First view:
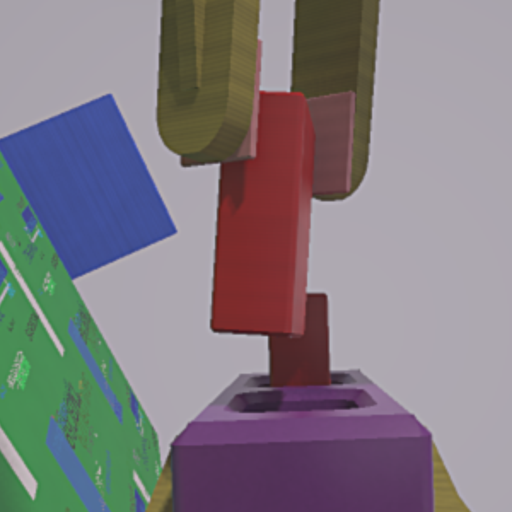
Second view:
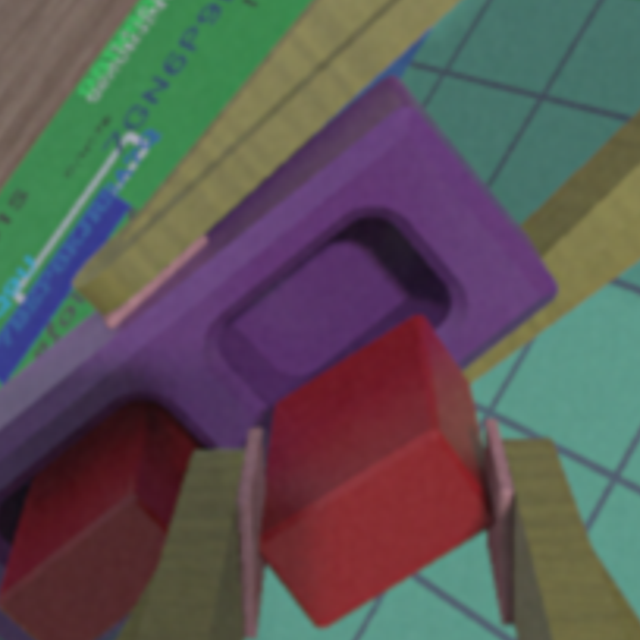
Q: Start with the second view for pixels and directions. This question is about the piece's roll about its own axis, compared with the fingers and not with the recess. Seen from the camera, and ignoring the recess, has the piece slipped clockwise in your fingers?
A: No

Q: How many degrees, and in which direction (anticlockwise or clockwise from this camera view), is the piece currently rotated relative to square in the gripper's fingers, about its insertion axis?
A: 31.9°, anticlockwise

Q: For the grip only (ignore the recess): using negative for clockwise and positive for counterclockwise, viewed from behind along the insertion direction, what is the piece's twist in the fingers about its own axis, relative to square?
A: 31.9°

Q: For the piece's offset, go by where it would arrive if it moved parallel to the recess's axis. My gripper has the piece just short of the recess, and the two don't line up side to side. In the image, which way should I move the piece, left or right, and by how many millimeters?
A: Left, 2.6 mm

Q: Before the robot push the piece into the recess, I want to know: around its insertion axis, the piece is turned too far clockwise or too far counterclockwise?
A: Too far clockwise

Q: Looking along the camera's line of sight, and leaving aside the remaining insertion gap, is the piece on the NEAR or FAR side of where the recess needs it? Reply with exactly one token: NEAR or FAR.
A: FAR

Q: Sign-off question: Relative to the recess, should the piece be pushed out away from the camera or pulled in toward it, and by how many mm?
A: In toward the camera, 4.7 mm

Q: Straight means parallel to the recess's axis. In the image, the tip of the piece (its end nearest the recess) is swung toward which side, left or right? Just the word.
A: right

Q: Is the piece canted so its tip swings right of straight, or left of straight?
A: Right

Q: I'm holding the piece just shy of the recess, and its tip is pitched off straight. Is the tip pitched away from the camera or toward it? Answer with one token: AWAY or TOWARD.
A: AWAY

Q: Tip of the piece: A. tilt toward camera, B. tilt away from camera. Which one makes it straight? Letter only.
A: A

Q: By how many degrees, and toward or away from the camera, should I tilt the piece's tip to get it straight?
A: 3.8 degrees, toward the camera.
